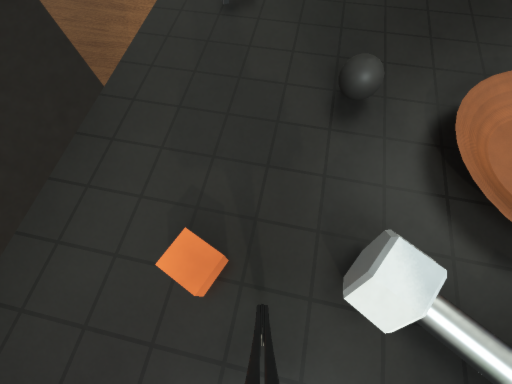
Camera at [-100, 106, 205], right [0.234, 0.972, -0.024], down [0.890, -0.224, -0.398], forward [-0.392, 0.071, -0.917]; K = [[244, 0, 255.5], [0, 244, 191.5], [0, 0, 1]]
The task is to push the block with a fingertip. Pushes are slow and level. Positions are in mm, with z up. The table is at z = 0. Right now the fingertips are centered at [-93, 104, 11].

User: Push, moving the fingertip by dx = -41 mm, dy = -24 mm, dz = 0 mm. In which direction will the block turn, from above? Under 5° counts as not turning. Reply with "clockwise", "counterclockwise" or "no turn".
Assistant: counterclockwise

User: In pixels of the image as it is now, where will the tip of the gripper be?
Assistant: [219, 260]

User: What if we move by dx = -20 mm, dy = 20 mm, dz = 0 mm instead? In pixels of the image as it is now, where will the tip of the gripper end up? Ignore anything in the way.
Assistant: [282, 273]
